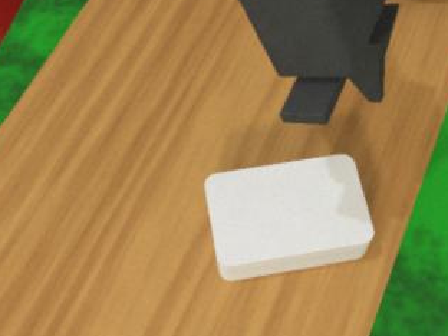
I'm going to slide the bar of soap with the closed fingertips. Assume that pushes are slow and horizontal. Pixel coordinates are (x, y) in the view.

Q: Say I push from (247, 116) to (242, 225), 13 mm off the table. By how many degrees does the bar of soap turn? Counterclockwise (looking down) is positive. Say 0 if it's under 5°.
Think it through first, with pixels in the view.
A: In the view, it goes mostly down.
The center of mass is at (286, 217).
The push's line passes left of the center of mass.
Pushing down, left of the center of mass, turns it counterclockwise.
Answer: 30
